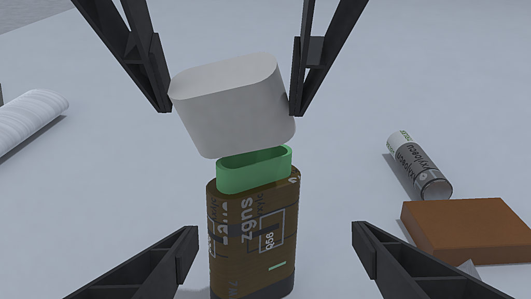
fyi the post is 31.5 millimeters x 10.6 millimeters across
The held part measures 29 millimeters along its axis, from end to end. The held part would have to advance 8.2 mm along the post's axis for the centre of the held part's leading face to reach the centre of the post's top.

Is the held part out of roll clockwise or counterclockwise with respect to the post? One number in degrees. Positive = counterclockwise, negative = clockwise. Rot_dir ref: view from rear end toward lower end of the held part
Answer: -32.9
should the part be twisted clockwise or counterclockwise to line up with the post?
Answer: counterclockwise
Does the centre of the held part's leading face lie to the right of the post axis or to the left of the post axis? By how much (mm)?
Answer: left, 3.3 mm
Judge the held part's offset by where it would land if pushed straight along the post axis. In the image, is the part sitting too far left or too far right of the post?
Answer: Left
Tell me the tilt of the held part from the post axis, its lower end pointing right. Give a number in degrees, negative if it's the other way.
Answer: +16.6
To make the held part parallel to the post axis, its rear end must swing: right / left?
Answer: right
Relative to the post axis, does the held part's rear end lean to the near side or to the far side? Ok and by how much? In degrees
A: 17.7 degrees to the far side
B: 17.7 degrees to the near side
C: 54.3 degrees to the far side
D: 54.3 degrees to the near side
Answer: B
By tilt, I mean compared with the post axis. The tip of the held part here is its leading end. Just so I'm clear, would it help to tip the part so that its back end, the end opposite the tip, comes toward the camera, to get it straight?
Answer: No
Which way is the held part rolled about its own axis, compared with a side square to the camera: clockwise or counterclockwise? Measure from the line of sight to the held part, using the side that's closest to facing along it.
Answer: clockwise
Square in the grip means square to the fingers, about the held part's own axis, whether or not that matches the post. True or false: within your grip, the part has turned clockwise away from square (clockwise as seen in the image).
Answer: False
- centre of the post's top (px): (254, 156)
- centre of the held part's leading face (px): (246, 136)
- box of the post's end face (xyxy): [216, 143, 291, 170]
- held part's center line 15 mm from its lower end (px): (234, 107)
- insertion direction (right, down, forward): [-0.02, 0.88, 0.47]
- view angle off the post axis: 61.0 degrees
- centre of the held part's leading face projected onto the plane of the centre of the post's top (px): (246, 156)
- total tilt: 24.1 degrees
